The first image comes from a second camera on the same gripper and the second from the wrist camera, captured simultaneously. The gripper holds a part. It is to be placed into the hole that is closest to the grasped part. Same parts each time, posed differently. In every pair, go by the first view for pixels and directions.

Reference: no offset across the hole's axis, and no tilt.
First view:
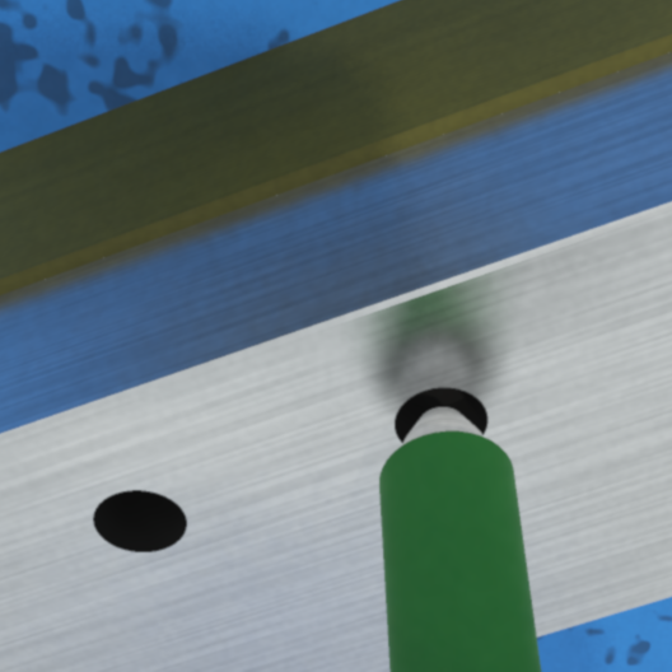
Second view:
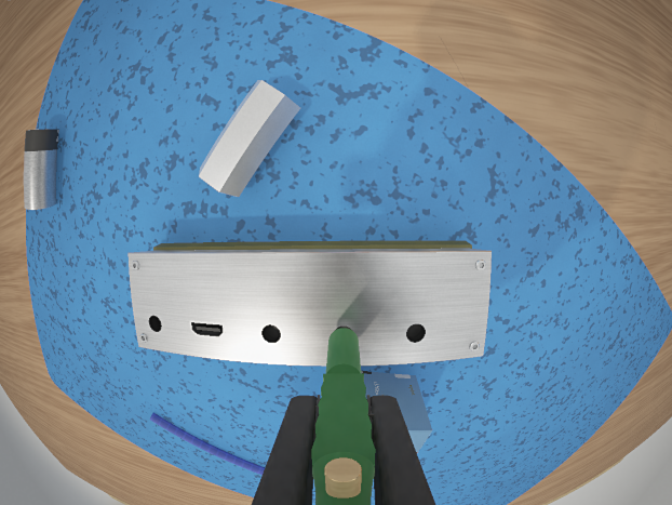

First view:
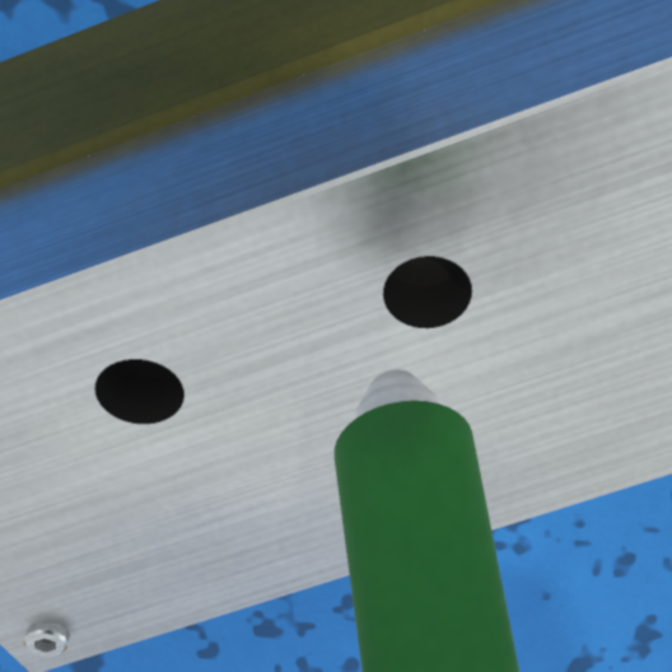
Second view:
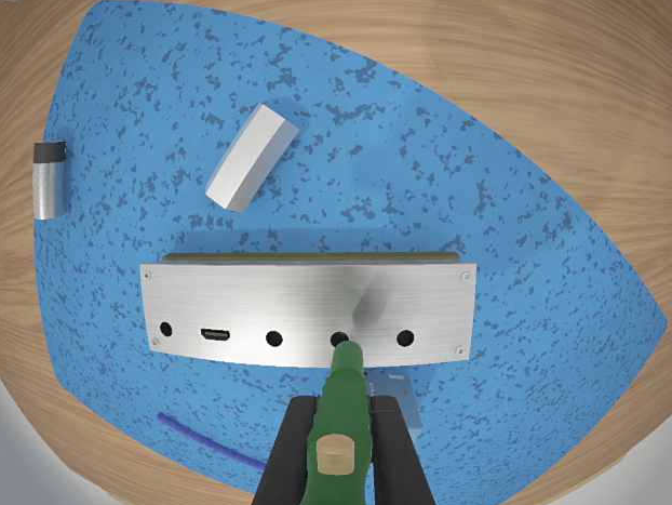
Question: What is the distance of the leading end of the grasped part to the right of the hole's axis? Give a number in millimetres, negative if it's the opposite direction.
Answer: -3.3

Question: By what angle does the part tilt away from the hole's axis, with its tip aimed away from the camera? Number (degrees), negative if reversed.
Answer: -6

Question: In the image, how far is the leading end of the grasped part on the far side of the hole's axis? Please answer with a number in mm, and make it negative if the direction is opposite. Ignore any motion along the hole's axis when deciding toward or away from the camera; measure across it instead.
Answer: +1.1

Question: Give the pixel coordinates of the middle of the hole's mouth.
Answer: (427, 293)

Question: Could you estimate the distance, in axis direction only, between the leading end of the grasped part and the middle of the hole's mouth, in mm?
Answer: 10.5 mm

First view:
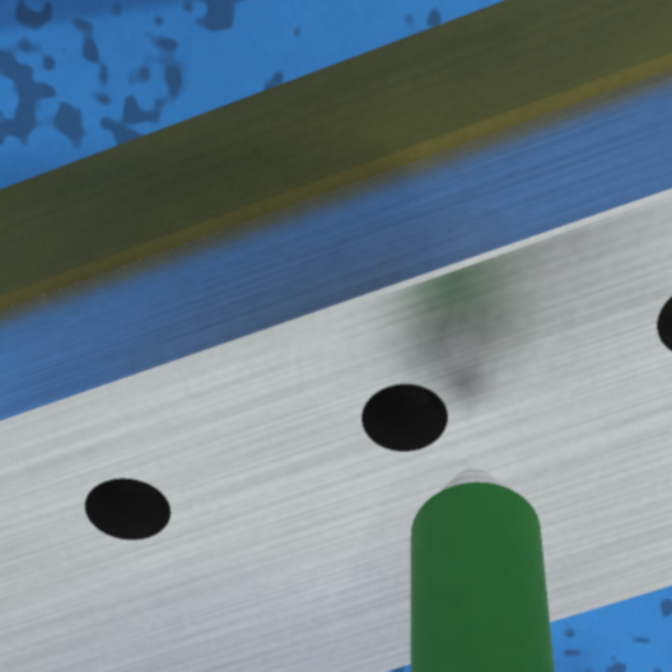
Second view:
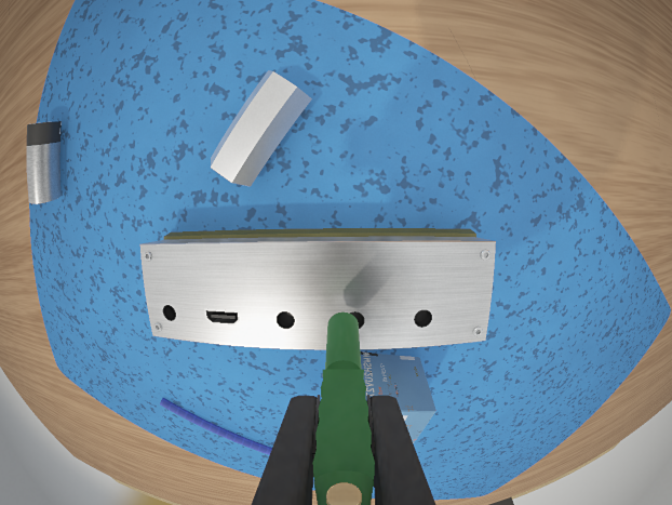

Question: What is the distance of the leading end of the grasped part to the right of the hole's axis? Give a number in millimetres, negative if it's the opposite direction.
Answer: +5.6

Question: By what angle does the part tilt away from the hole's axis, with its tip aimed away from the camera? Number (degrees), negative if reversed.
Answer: +5

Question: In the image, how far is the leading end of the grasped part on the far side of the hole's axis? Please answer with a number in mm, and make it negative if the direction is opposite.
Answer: +2.3

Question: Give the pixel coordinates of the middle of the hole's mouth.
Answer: (404, 418)

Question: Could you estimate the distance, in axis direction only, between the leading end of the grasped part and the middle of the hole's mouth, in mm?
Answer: 6.9 mm
